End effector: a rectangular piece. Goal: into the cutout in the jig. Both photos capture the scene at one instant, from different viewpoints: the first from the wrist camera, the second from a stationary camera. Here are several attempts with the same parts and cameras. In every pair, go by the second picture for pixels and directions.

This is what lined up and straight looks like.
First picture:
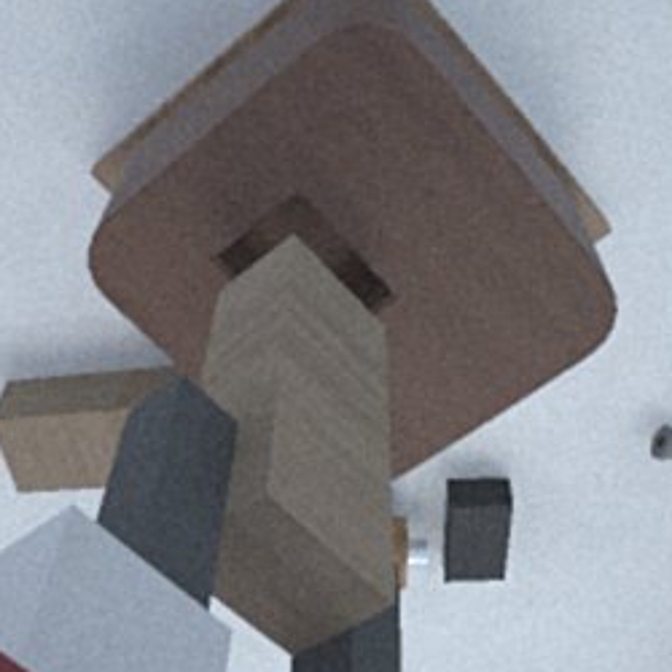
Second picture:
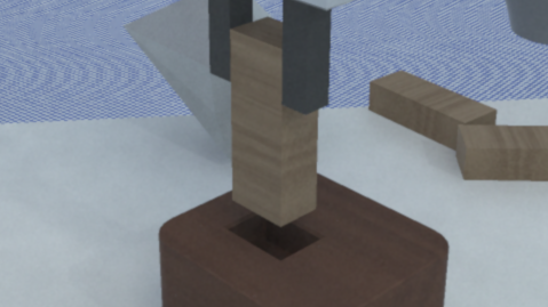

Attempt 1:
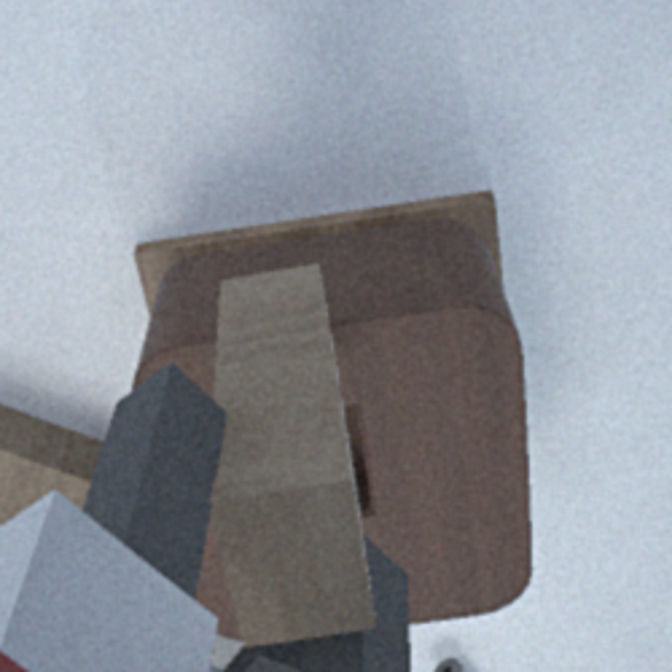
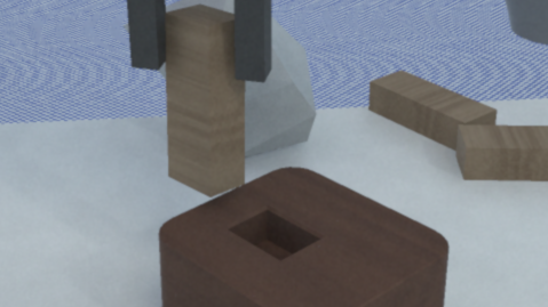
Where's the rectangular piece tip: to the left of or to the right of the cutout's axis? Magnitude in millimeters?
Left, 22.1 mm

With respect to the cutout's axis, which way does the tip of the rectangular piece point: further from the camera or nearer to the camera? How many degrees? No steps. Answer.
Nearer, 4.5 degrees

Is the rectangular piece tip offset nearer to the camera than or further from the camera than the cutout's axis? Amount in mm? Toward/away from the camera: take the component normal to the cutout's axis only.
Further, 23.4 mm

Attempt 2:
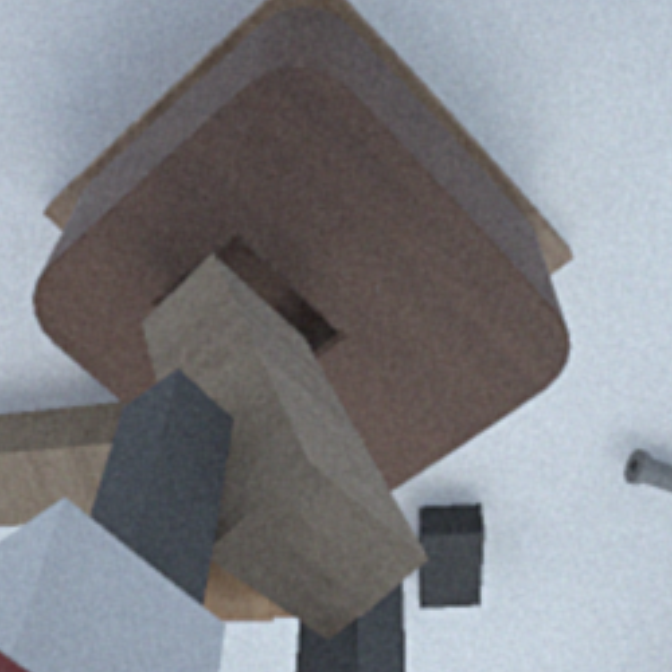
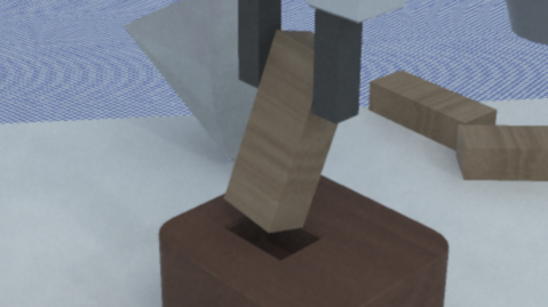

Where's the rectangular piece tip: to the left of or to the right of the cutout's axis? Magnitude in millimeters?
Left, 3.4 mm

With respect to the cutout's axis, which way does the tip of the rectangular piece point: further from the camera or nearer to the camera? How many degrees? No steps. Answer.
Nearer, 6.5 degrees

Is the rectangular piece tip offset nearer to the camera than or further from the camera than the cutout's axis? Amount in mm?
Further, 1.6 mm

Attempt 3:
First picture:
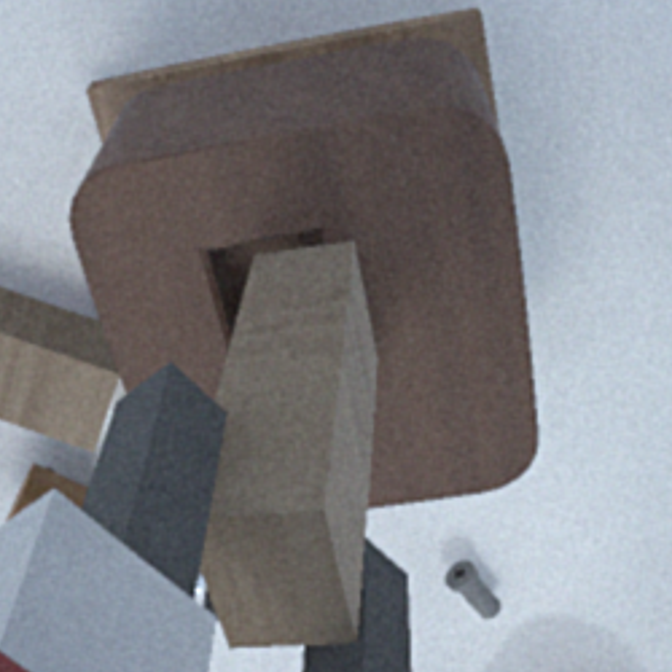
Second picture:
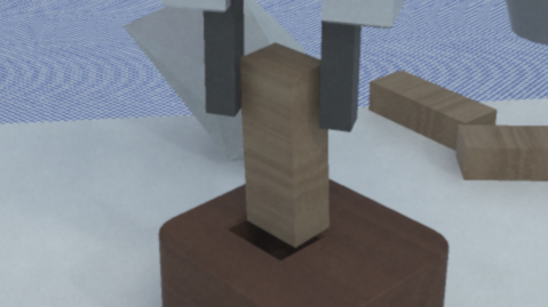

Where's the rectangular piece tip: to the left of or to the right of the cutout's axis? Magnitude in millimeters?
Right, 4.6 mm

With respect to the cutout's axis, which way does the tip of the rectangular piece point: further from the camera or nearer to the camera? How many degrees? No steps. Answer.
Further, 2.3 degrees

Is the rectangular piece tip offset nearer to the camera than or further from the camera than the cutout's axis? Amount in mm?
Further, 4.1 mm

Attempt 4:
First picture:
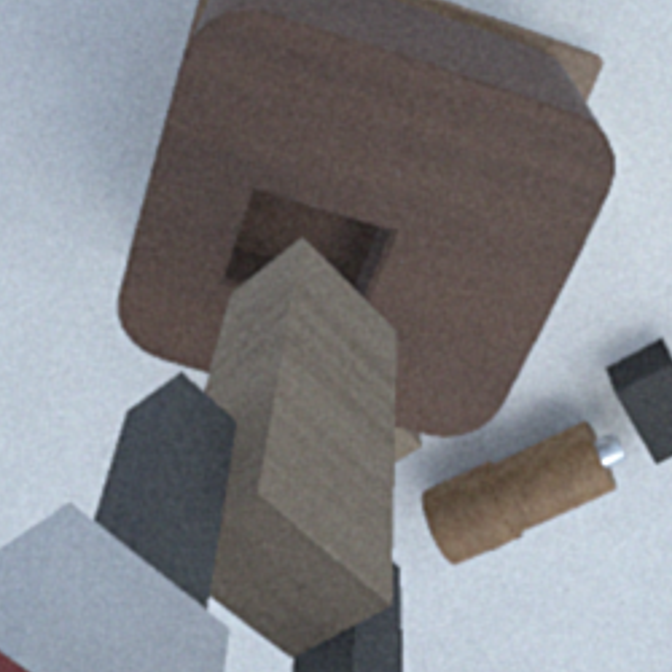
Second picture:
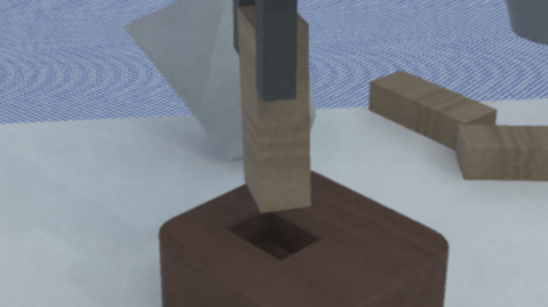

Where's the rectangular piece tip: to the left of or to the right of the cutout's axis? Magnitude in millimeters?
Right, 0.9 mm

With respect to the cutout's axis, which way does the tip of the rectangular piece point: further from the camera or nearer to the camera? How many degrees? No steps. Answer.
Nearer, 1.5 degrees

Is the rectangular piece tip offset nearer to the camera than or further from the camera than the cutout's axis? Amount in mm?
Nearer, 2.1 mm
